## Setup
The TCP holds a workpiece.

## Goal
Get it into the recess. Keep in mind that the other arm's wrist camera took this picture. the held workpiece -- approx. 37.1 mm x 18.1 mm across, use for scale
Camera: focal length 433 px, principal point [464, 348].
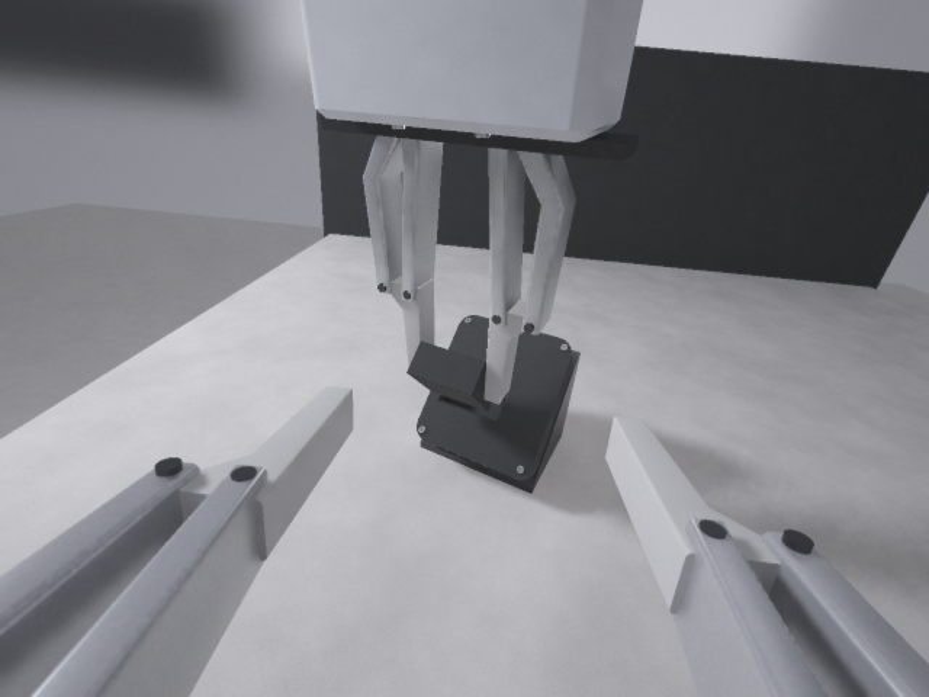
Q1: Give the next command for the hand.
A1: It's lined up and straight, so slide it straight in.
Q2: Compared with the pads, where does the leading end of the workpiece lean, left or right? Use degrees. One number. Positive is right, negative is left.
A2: 0.0
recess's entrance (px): [473, 395]
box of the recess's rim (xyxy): [440, 371, 507, 420]
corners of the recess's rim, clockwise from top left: [452, 371], [507, 390], [496, 420], [440, 399]
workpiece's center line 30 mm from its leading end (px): [448, 370]
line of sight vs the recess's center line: 20.9°
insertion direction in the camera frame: [0.27, 0.35, 0.90]
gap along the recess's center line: 20.2 mm
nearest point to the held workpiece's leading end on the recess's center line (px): [464, 386]
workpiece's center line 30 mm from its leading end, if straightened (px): [447, 370]
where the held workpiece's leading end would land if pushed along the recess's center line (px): [473, 395]
